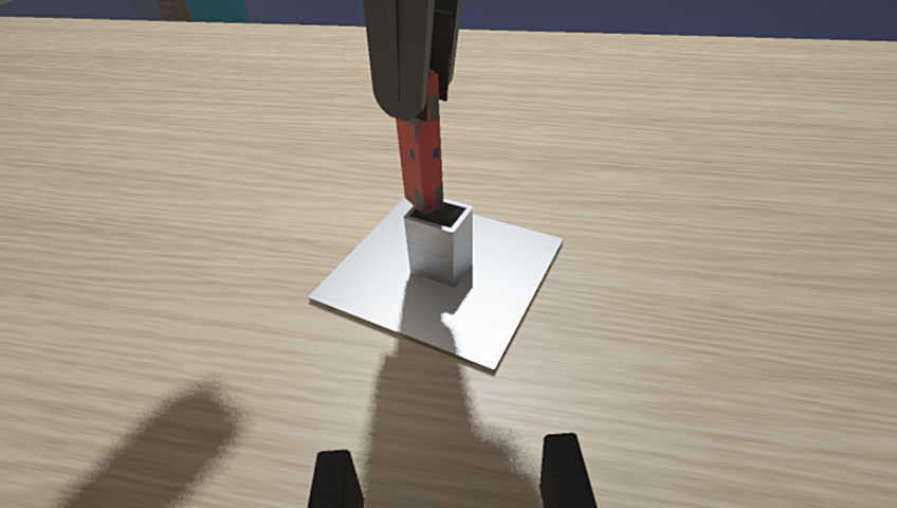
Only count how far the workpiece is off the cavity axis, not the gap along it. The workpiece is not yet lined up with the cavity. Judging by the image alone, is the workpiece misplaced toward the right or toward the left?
Toward the left
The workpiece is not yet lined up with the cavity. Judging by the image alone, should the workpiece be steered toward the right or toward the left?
Toward the right
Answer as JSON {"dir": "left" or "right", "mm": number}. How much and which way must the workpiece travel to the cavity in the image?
{"dir": "right", "mm": 7}
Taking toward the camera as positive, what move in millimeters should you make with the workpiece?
7 mm
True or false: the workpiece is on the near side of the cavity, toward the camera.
False
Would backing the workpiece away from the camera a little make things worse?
Yes
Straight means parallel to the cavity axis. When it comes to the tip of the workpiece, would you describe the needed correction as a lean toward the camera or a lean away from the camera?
Toward
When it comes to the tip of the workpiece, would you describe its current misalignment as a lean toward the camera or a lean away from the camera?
Away
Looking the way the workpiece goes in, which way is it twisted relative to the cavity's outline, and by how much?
Clockwise, 26°
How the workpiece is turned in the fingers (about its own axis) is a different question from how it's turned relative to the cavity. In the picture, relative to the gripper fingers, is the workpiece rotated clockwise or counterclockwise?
It's rotated clockwise.
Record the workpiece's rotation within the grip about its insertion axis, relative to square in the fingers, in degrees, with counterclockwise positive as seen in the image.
-26°
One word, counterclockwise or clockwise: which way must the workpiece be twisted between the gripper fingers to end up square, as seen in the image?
counterclockwise
